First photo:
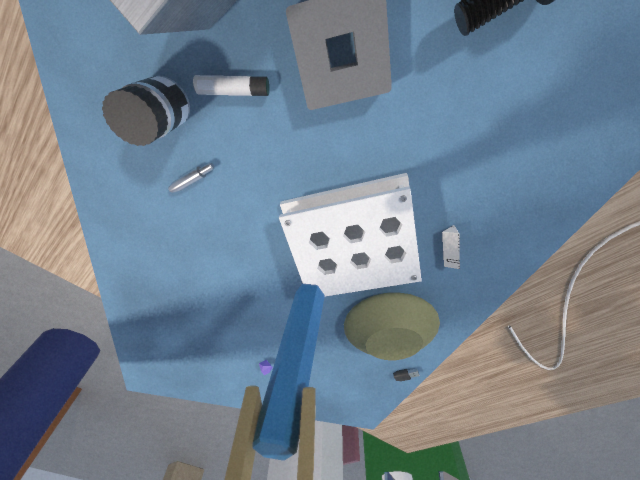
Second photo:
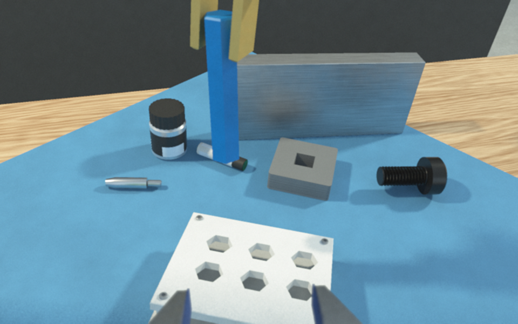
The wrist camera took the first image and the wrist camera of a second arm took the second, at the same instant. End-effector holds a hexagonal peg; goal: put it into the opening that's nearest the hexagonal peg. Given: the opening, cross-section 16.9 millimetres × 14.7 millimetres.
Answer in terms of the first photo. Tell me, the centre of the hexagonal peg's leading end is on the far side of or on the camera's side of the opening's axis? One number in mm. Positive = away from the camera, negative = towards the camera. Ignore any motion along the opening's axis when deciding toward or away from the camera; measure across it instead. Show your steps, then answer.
The first photo: tip at (310, 292), opening at (319, 240)
The second photo: tip at (225, 156), opening at (219, 243)
Let g be the gap along the axis, d the offset away from the first photo's camera, and s the offset to the right in the first photo
s ≈ -0.7 mm
In the first photo it looks 29.6 mm out along the axis: 0.51 g + 0.86 d = 29.6
In the second photo it looks 47.2 mm out along the axis: 0.74 g - 0.56 d - 0.38 s = 47.2
Solving: g = 61.8 mm, d = -2.2 mm
Answer: -2.2

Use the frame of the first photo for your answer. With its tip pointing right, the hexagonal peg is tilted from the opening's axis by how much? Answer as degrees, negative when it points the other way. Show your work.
Tip at (310, 292)
50 mm back along its center line: (290, 375)
If it were straight, that would be at (298, 371)
The difference has a component of 6.8 px left
At about 2.4 px/mm, that's 6.8 / 2.4 = 2.8 mm
Its rear end leans asin(2.8 / 50) = 3° that way, so its tip points right
Answer: 3

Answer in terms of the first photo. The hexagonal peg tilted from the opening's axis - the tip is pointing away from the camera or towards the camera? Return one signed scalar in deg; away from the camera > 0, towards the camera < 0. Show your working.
Tip at (310, 292)
50 mm back along its center line: (290, 375)
If it were straight, that would be at (298, 371)
The difference has a component of 5.5 px away from the camera
At about 1.51 px/mm, that's 5.5 / 1.51 = 3.6 mm
Its rear end leans asin(3.6 / 50) = 4° that way, so its tip points towards the camera
Answer: -4

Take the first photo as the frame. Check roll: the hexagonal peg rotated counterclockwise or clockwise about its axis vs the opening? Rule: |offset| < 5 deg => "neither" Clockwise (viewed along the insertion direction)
Clockwise

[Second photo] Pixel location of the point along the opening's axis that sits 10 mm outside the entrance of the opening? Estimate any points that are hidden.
(220, 231)

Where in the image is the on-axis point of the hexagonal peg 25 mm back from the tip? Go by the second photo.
(224, 116)

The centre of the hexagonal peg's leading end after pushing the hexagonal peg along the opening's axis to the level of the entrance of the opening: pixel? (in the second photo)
(220, 241)

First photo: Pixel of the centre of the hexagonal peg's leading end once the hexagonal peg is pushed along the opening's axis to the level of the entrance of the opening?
(318, 238)

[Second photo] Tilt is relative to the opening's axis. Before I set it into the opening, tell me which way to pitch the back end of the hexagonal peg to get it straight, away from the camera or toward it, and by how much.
Away from the camera by 2°

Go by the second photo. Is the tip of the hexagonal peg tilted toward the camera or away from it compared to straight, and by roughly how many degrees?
Away from the camera, 2°
